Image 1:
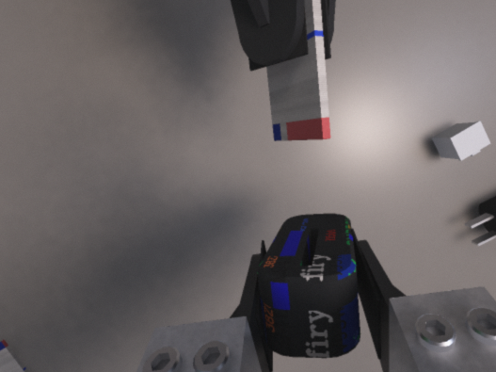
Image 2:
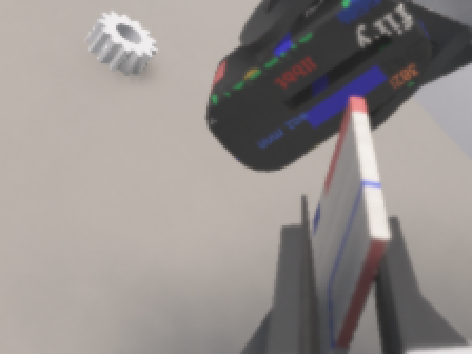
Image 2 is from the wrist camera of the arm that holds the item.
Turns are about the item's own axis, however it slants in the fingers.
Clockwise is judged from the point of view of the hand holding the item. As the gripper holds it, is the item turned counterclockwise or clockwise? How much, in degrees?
19 deg clockwise
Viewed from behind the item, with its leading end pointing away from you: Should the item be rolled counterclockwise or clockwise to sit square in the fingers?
Counterclockwise
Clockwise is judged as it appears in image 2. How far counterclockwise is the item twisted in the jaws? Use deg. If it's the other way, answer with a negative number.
-19
